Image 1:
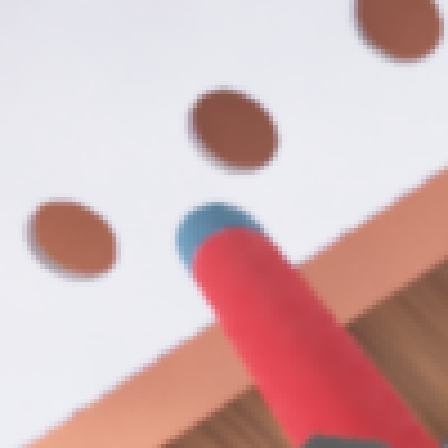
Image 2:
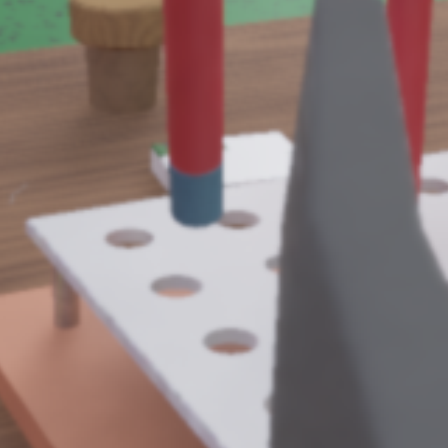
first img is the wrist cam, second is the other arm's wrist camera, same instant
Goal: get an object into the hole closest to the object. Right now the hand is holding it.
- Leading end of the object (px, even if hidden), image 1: [220, 242]
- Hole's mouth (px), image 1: [232, 132]
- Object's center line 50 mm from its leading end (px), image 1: [325, 391]
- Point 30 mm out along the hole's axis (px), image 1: [155, 207]
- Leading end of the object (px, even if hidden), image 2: [197, 214]
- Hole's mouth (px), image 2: [230, 341]
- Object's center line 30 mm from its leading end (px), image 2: [194, 63]
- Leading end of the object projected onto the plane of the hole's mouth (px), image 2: [195, 347]
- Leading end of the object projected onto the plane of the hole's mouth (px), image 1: [272, 181]
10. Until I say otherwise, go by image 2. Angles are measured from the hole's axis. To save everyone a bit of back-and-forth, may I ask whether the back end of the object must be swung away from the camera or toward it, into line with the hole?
Away
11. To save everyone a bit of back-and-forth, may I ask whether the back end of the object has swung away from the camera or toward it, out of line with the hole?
Toward
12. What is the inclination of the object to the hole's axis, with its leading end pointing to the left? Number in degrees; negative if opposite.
-1
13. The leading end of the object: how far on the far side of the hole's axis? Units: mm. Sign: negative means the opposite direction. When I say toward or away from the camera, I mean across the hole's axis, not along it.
-2
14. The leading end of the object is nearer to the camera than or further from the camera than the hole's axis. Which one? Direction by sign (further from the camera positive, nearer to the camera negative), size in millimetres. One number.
-2
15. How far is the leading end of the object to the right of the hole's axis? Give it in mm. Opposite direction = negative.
-6
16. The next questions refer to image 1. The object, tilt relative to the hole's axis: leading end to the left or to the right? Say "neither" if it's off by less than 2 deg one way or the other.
Left
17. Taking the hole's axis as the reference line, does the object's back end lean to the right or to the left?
Right
